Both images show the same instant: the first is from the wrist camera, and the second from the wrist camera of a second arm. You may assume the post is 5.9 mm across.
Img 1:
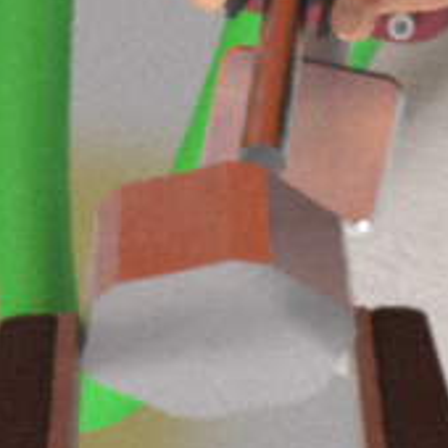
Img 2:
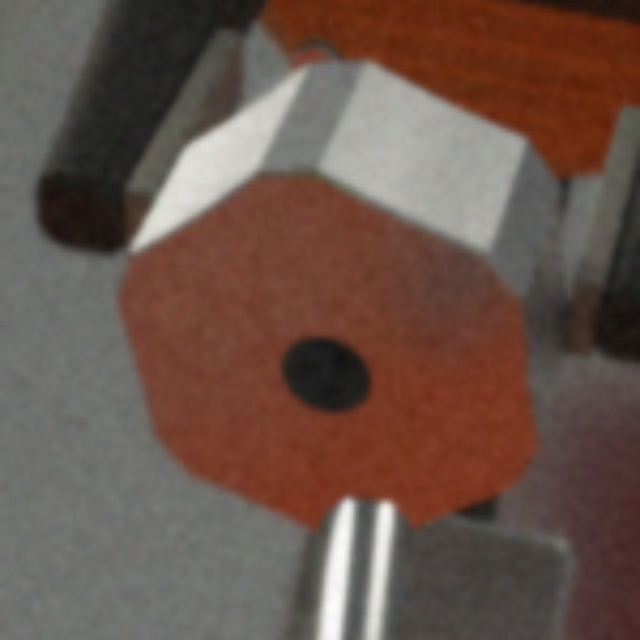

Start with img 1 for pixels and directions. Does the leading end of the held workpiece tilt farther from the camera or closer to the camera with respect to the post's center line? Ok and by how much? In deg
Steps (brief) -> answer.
If it were straight, the held workpiece would be seen about 54° from end-on
It's seen about 51° from end-on
Its tail end leans 54 - 51 = 3° closer to the camera, so its leading end points farther from the camera
Answer: Farther, 3°
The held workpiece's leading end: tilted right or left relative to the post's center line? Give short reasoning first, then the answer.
Leading end at (215, 251)
10 mm back along its center line: (217, 324)
If it were straight, that would be at (202, 326)
The difference has a component of 14.3 px right
At about 9.35 px/mm, that's 14.3 / 9.35 = 1.5 mm
Its tail end leans asin(1.5 / 10) = 9° that way, so its leading end points left
Answer: Left
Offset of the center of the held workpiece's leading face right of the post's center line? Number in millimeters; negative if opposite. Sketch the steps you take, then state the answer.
Leading end at (215, 251), post at (261, 164)
Gap along the axis ≈ 12.6 mm
Pushed straight on, it lands at (230, 165)
Its miss has a component of 30.9 px left
Scale that way ≈ 8.49 px/mm
Offset = 30.9 / 8.49 = 3.6 mm
Answer: -3.6
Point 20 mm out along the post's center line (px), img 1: (239, 305)
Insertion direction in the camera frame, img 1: [0.10, -0.85, 0.51]
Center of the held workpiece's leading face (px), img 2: (326, 375)
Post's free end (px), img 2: (366, 527)
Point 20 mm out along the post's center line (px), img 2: (390, 317)
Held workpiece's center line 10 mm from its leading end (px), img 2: (362, 287)
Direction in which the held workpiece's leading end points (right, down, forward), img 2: [-0.25, 0.75, -0.61]
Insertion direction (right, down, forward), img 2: [-0.09, 0.81, -0.58]
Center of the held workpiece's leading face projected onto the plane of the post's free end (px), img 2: (307, 512)
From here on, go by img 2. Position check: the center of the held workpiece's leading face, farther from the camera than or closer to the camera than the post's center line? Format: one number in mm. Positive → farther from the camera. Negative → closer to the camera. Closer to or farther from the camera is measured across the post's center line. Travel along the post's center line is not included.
-0.6
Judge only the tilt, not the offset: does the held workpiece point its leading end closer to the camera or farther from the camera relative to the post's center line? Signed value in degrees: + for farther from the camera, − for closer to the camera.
-3
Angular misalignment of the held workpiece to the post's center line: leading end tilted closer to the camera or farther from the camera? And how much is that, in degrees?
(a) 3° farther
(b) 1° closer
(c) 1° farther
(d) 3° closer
d
